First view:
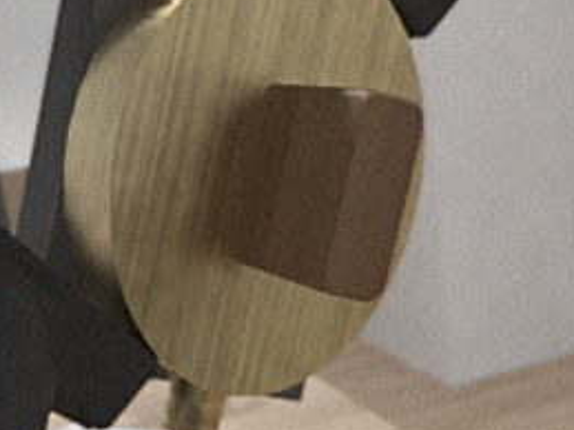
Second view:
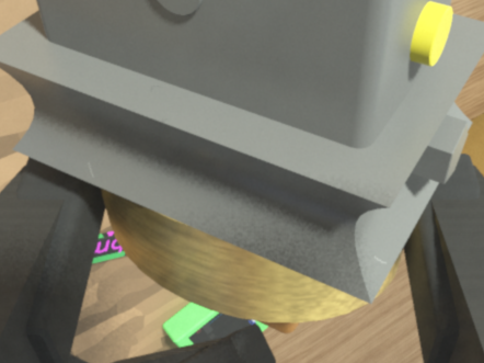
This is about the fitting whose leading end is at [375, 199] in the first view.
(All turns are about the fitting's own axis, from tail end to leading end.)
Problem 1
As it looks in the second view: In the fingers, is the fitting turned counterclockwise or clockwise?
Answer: Clockwise

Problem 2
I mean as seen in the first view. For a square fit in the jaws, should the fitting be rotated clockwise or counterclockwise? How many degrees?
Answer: Clockwise, 29°
